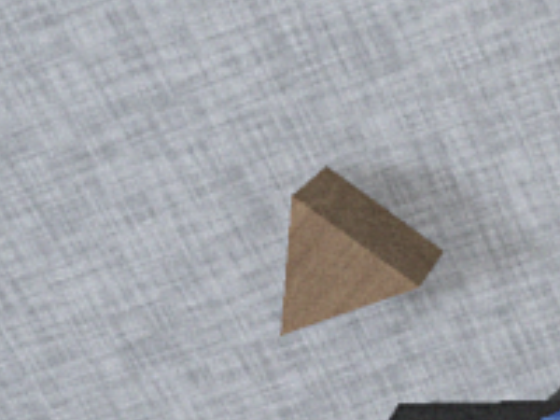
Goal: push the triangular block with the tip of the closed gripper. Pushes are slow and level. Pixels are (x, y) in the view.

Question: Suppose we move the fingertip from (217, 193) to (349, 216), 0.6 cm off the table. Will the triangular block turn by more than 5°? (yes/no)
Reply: yes
